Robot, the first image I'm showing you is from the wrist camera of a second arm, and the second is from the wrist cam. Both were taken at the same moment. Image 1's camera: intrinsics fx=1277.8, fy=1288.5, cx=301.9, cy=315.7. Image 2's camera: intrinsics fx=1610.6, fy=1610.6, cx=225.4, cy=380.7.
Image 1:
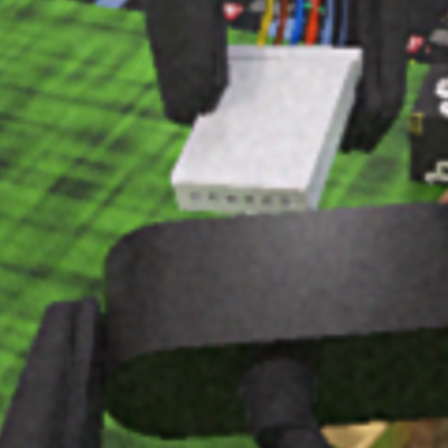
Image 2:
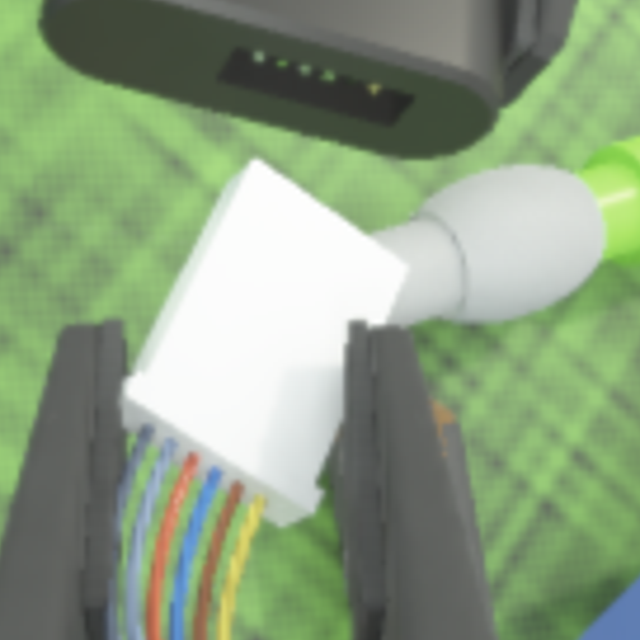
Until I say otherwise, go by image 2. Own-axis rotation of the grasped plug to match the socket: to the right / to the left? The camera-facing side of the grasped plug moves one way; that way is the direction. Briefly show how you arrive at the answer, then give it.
Across its tip, its midline runs from (242, 167) to (393, 273)
Matched to the socket, that would run from (237, 173) to (399, 268)
So it's rolled about 8° to the right
Answer: left
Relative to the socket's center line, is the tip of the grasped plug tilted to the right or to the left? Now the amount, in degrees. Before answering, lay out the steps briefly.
Tip at (319, 221)
20 mm back along its center line: (222, 428)
If it were straight, that would be at (306, 456)
The difference has a component of 85.1 px to the left
At about 13.57 px/mm, that's 85.1 / 13.57 = 6.3 mm
Its rear end leans asin(6.3 / 20) = 18° that way, so its tip points to the right
Answer: 18 deg right
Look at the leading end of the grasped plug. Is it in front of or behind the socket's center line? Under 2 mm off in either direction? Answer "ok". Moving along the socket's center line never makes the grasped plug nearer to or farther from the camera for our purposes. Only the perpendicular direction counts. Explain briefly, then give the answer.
Image 2: tip at (319, 221), socket at (316, 88)
Image 1: tip at (241, 199), socket at (265, 253)
Let g be the gap along the axis, d the offset away from image 2's camera, and s the offset to the right in image 2
s ≈ 0.8 mm
In image 2 it looks 10.3 mm out along the axis: 0.82 g + 0.57 d = 10.3
In image 1 it looks 5.8 mm out along the axis: 0.74 g - 0.62 d + 0.26 s = 5.8
Solving: g = 10.3 mm, d = 3.3 mm
Answer: behind
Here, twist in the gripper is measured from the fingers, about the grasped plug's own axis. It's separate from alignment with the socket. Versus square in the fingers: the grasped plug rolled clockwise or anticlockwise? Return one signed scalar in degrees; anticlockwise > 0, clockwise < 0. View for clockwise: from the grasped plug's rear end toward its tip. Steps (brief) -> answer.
Across its tip, its midline runs from (242, 167) to (393, 273)
Square in the fingers, that would run from (231, 192) to (408, 251)
So it's rolled about 29° clockwise
Answer: -29
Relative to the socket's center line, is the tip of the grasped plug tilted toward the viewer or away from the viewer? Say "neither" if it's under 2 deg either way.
away
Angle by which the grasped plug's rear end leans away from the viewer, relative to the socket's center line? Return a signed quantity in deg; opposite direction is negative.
-6
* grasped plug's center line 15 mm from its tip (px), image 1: (277, 108)
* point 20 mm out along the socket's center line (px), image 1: (252, 116)
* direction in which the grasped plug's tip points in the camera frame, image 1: [-0.24, 0.73, -0.63]
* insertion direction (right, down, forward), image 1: [0.09, 0.77, -0.64]
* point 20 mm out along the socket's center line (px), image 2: (303, 311)
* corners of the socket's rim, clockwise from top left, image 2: (235, 46), (418, 96), (391, 127), (214, 80)
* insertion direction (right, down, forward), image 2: [0.07, -0.91, 0.41]
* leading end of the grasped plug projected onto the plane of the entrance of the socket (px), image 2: (325, 111)
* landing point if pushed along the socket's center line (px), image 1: (247, 273)
